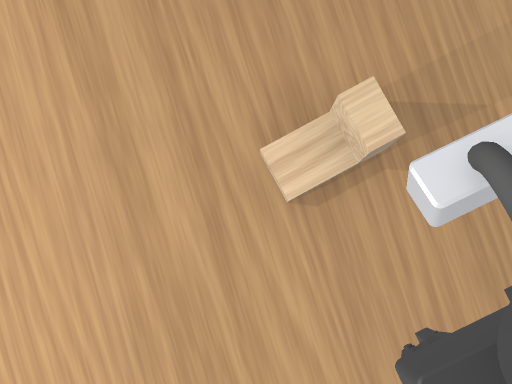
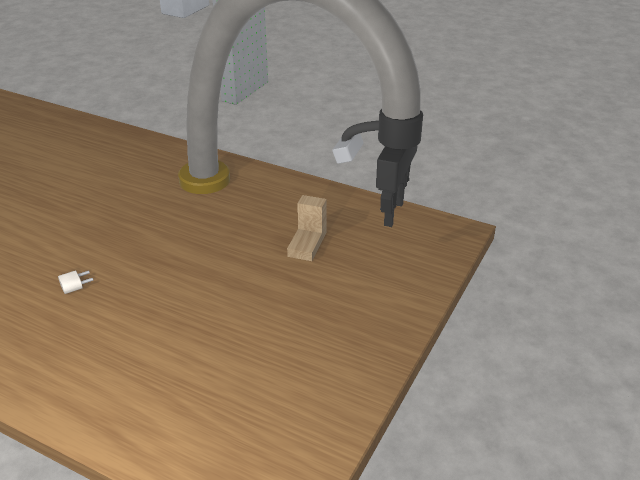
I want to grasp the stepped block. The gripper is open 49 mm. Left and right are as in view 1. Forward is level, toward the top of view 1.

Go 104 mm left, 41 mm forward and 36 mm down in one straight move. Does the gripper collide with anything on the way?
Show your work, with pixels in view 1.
Path of the gripper's tip: [470, 317] to [283, 245]
Height above the table: 72 mm to 37 mm
Nothing is in the way.
Answer: No
